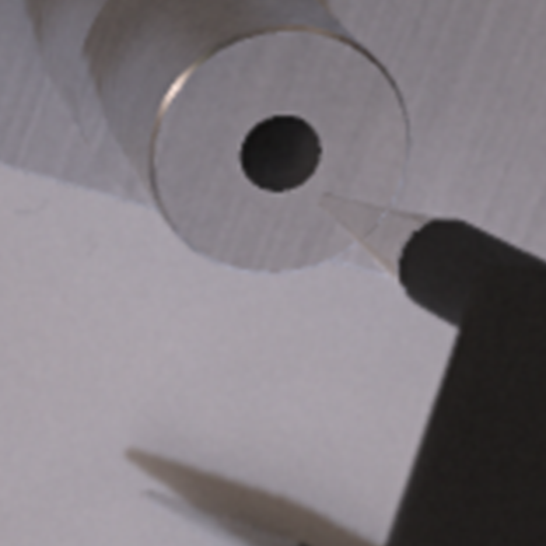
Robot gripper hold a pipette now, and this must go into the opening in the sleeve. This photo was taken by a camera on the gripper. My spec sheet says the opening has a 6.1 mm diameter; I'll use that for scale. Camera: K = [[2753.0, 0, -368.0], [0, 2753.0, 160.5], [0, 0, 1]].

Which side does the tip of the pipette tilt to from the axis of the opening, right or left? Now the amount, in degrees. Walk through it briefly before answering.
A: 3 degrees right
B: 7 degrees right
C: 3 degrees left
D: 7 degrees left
Tip at (326,201)
20 mm back along its center line: (450,268)
If it were straight, that would be at (410,304)
The difference has a component of 38.1 px right
At about 15.78 px/mm, that's 38.1 / 15.78 = 2.4 mm
Its rear end leans asin(2.4 / 20) = 7° that way, so its tip points left
So: D
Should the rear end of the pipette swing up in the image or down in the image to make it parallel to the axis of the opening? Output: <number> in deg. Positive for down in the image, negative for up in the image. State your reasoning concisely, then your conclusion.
Tip at (326,201)
20 mm back along its center line: (450,268)
If it were straight, that would be at (410,304)
The difference has a component of 34.0 px up in the image
At about 14.96 px/mm, that's 34.0 / 14.96 = 2.3 mm
Its rear end leans asin(2.3 / 20) = 7° that way, so its tip points down in the image
So: +7
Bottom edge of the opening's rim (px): (277,192)
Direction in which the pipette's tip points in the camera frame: [-0.15, -0.20, 0.97]
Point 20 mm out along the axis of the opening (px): (354,244)
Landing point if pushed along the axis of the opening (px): (281,146)
